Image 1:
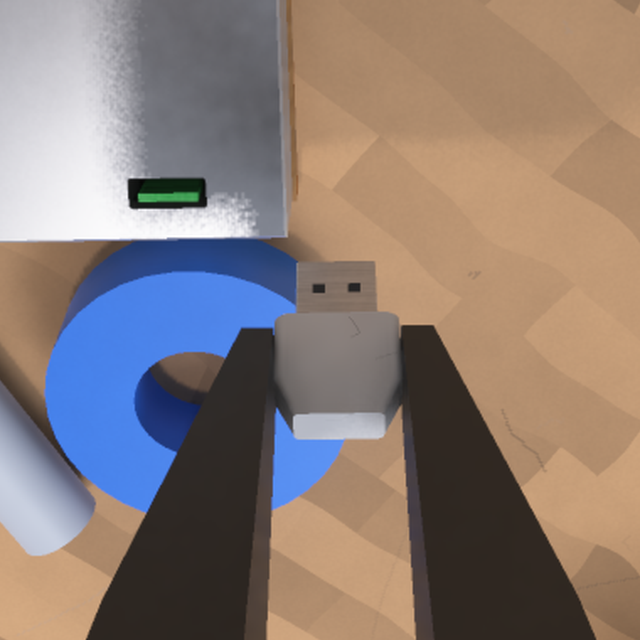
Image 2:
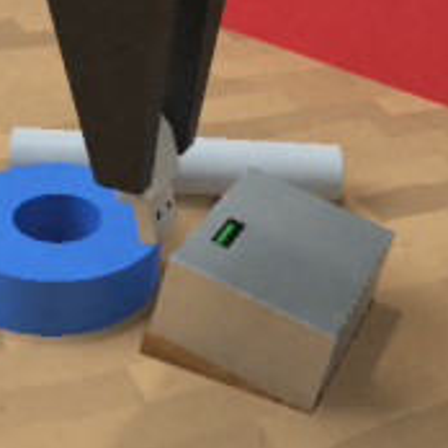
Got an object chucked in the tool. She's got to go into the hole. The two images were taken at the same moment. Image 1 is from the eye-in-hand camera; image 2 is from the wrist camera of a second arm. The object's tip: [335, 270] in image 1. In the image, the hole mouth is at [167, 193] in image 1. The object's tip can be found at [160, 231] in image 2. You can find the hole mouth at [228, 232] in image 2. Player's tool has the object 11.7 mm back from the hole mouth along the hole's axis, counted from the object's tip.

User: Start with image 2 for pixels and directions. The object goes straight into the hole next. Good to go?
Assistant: Not yet. Swing the object's back end 26° to the right and 8° toward the viewer, pivoting on its tip. Move the object 16.2 mm to the right and 23.3 mm away from the viewer. Then guide it straight in.
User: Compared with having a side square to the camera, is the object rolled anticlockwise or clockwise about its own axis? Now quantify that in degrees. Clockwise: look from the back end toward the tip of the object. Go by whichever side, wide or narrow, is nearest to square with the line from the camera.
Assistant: Clockwise, 33°
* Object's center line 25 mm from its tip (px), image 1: [338, 401]
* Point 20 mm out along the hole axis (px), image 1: [149, 232]
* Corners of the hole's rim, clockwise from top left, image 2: [229, 217], [246, 225], [227, 249], [210, 240]
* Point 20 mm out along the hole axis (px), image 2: [247, 169]
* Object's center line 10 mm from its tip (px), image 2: [151, 193]
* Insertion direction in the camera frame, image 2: [-0.26, 0.88, 0.41]
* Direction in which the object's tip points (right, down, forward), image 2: [0.18, 0.95, 0.26]
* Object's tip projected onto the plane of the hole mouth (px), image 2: [150, 270]
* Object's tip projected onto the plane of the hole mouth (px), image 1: [335, 245]
